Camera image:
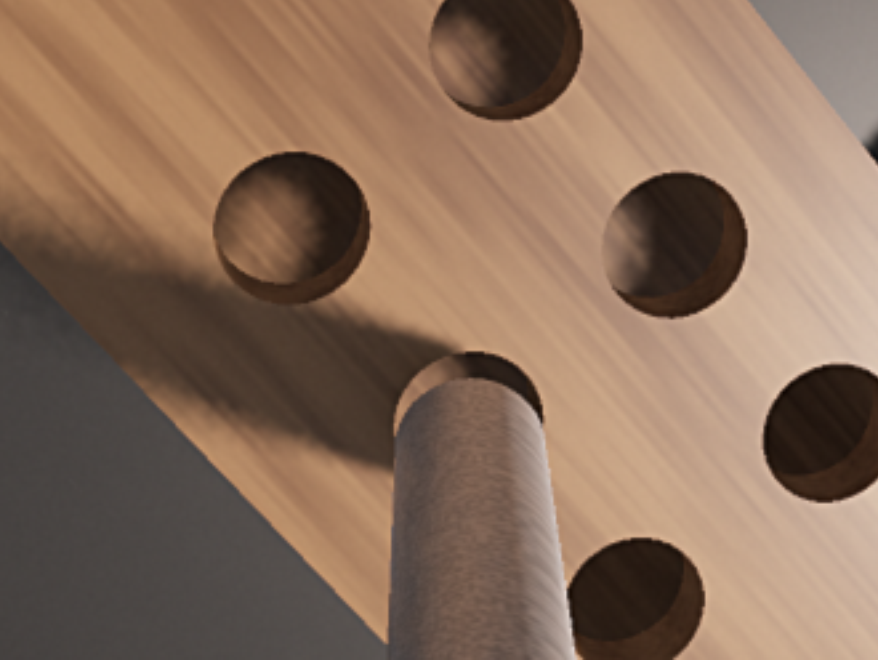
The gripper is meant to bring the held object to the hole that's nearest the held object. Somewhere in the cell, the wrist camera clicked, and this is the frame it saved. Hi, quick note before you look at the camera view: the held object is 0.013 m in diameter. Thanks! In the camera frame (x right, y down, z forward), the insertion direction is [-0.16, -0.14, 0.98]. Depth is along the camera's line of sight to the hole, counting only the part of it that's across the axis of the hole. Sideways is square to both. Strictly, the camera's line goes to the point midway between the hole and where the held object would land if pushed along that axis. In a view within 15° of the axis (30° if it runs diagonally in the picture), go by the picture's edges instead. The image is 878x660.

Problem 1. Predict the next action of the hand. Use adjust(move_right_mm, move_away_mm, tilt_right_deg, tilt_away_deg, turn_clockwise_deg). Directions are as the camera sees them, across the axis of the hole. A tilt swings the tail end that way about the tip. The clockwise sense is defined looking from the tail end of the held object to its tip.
adjust(0.8, 0.0, 11, -1, 0)
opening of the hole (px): (469, 424)
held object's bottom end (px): (469, 447)
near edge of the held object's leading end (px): (439, 384)
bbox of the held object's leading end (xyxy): [395, 378, 544, 514]
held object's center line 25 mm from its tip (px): (478, 620)
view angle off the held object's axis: 29°
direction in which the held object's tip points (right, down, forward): [0.01, -0.24, 0.97]
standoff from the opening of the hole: 4 mm
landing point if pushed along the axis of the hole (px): (461, 429)
